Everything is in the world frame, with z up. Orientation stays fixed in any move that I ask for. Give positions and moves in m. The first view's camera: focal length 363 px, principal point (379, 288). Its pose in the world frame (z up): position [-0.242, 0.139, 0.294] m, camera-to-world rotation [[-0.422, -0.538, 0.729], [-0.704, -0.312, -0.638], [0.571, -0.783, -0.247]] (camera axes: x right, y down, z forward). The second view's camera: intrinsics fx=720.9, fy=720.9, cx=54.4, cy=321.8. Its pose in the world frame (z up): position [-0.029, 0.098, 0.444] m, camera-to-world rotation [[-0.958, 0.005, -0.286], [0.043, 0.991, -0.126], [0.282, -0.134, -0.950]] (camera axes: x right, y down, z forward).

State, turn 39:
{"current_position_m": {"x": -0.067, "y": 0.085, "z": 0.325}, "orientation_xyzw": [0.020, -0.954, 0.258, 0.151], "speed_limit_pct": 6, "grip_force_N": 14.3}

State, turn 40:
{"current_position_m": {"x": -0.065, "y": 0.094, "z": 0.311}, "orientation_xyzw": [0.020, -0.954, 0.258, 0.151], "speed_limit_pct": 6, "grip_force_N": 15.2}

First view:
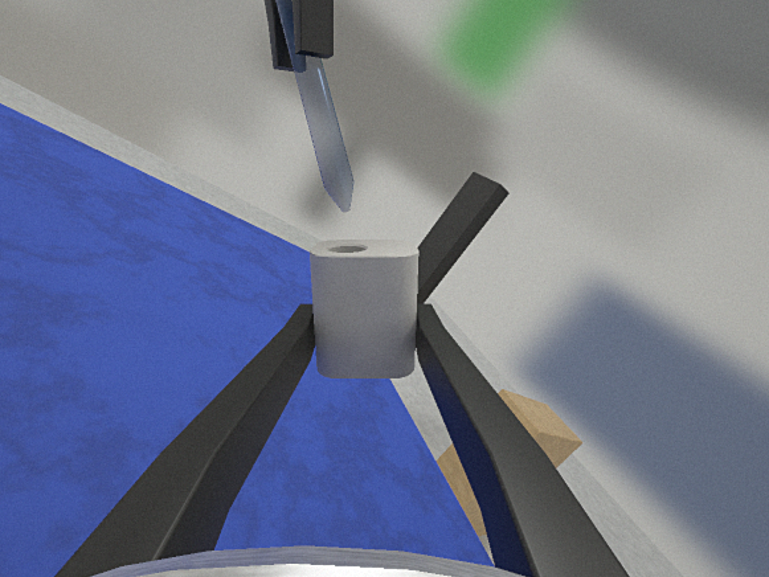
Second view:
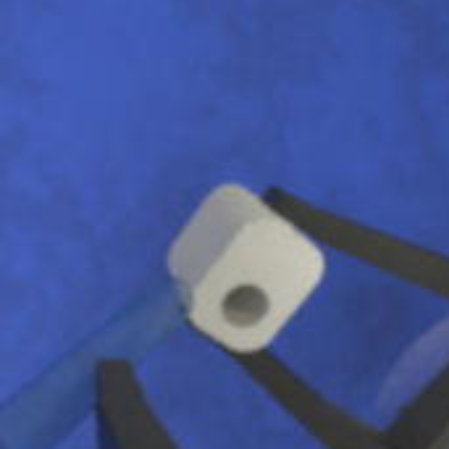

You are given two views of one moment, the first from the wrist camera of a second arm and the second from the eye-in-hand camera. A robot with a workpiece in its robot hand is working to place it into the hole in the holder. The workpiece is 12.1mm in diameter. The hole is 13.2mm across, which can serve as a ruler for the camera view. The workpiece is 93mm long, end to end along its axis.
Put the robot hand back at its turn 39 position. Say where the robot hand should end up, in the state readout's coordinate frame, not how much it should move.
{"x": -0.067, "y": 0.085, "z": 0.325}
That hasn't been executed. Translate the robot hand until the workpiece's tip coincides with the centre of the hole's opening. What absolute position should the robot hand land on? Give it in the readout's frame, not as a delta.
{"x": -0.087, "y": 0.098, "z": 0.303}
